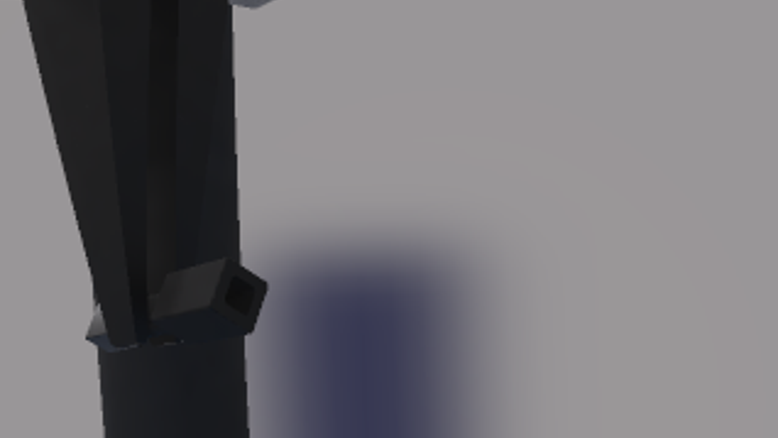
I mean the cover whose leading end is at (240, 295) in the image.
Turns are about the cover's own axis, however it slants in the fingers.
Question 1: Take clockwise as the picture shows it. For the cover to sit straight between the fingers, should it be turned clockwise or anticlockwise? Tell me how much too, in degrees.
anticlockwise, 29°
